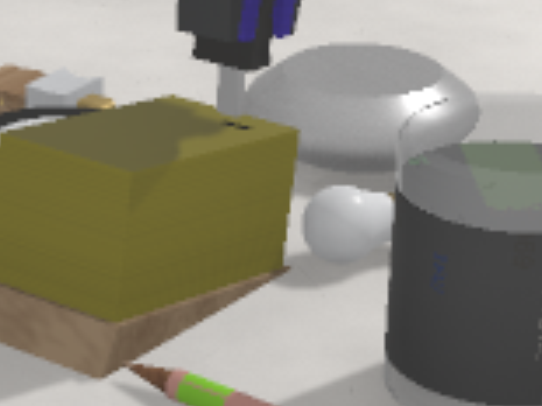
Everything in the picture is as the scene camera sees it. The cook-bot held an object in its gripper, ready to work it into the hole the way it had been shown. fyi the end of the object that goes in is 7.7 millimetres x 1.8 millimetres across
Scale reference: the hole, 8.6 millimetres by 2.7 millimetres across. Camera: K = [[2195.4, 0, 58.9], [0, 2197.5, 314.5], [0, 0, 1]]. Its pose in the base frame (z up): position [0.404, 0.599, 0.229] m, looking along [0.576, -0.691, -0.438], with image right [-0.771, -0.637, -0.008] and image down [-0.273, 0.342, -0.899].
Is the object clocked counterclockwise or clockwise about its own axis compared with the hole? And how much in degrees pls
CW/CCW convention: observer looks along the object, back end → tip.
Can't tell exactly from this view: somewhere between 30° clockwise and 22° counterclockwise. I'd look again from closer, or from another side.
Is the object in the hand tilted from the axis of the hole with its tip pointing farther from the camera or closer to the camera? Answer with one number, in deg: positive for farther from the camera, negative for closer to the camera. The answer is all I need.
6
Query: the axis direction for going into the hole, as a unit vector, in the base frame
[0.00, 0.15, -0.99]
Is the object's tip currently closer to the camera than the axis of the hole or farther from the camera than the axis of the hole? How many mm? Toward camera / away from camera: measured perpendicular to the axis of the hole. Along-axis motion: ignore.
Unclear from this view: probably between 7 mm closer and 8 mm farther. I'd look again from closer, or from another side.
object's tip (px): (227, 113)
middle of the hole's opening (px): (235, 125)
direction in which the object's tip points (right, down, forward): [-0.03, 0.91, 0.41]
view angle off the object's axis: 71°
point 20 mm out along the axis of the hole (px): (244, 44)
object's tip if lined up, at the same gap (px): (236, 116)
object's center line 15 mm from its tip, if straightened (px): (234, 53)
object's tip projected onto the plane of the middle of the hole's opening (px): (226, 122)
